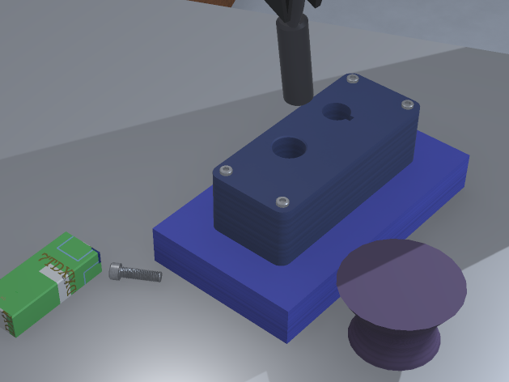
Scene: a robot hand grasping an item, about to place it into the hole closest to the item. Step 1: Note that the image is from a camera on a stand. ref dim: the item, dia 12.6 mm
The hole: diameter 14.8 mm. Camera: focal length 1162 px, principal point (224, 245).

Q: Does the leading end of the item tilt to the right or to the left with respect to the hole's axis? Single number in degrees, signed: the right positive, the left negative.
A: +6

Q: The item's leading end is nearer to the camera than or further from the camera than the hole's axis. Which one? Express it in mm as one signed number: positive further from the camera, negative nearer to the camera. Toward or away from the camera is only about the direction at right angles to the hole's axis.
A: -1

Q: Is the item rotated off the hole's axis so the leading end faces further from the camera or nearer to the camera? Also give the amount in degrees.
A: further, 5°

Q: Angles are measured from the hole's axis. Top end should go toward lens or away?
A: away

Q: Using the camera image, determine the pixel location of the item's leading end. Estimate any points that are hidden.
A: (298, 98)

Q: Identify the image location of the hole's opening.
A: (289, 146)

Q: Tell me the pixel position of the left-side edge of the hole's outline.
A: (271, 146)

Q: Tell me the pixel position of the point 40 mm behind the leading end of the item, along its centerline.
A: (291, 19)

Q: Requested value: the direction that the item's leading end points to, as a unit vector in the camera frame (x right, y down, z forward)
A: [0.11, 0.67, 0.73]

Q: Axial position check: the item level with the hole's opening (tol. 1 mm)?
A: no

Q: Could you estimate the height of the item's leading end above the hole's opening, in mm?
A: 26 mm

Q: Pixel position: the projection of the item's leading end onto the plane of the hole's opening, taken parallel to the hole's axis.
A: (296, 148)

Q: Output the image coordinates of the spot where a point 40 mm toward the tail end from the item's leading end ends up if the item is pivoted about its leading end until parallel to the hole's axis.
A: (302, 14)
